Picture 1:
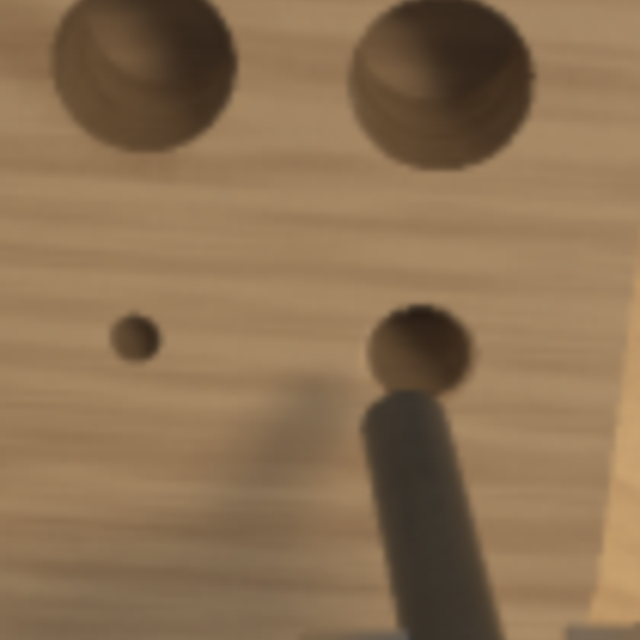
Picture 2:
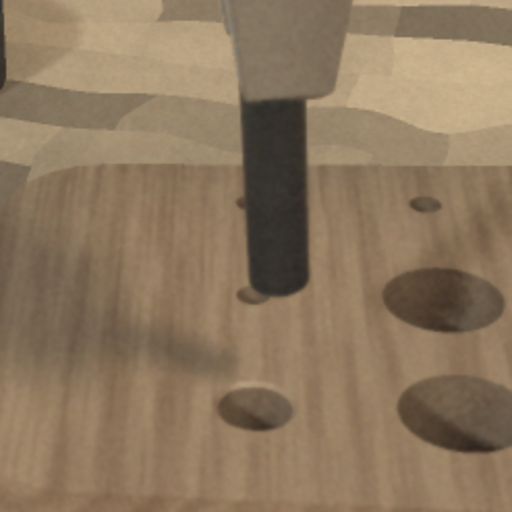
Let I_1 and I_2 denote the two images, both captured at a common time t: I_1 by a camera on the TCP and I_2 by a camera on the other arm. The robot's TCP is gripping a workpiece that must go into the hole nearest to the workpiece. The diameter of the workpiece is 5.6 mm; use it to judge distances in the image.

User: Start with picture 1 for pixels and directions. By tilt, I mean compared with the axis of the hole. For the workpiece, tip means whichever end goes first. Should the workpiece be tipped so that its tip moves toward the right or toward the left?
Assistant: Its tip should move toward the right.
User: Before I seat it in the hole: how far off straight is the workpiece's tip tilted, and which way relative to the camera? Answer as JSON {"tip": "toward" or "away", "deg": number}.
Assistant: {"tip": "toward", "deg": 5.3}
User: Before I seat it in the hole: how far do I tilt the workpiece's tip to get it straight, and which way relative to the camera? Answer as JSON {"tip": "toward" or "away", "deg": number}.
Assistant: {"tip": "away", "deg": 5.3}
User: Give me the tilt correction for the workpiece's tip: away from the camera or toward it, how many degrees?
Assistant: Away from the camera, 5.3°
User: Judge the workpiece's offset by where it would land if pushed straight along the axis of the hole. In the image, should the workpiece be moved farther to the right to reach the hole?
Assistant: Yes
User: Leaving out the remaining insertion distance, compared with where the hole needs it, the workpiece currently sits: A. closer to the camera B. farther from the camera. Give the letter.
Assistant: A
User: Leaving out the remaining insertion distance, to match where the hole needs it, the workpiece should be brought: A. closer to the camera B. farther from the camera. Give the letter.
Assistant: B
